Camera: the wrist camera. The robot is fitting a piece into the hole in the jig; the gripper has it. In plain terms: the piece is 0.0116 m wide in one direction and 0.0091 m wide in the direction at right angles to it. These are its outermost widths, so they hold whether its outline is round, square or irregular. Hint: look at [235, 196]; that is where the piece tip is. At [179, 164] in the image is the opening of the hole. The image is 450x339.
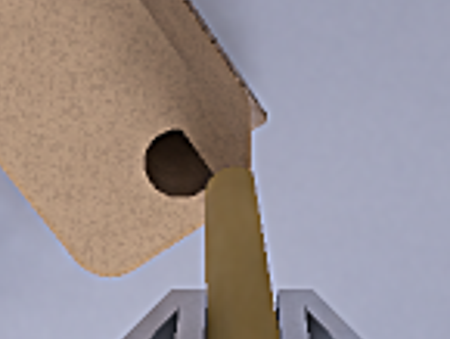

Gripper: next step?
Swing the piece's rear end 2° left, pivoting on its tip. Twist it 34° counterclockwise, as seen from its rear end. Shift the piece 11.0 mm left and 4.8 mm closer to the camera. Then push it straight in.
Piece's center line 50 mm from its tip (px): [245, 296]
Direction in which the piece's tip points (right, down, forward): [-0.03, -0.40, 0.91]
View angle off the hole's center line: 17°
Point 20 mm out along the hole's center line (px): [172, 198]
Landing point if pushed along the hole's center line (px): [235, 196]
